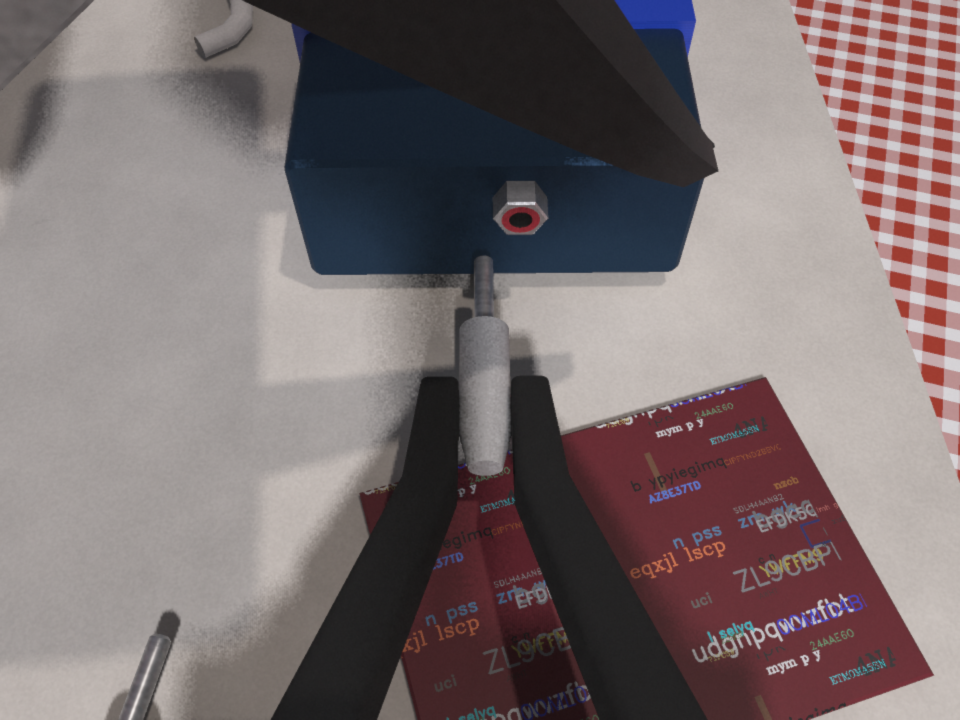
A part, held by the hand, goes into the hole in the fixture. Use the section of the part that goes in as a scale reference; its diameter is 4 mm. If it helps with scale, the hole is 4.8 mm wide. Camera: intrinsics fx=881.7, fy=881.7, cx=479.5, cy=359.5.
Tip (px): [483, 259]
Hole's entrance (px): [520, 220]
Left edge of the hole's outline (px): [508, 220]
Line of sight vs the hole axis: 49 degrees
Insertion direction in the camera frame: [0.00, -0.85, 0.53]
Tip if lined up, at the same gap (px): [521, 225]
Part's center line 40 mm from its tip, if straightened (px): [485, 427]
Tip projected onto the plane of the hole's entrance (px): [483, 253]

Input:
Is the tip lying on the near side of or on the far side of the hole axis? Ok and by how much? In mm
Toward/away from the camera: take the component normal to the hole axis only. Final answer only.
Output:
Far side, 10 mm

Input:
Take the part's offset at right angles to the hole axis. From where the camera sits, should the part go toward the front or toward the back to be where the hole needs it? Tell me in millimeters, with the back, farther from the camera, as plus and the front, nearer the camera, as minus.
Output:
-10 mm

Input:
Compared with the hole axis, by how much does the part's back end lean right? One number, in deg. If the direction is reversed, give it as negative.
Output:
0
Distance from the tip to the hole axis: 13 mm
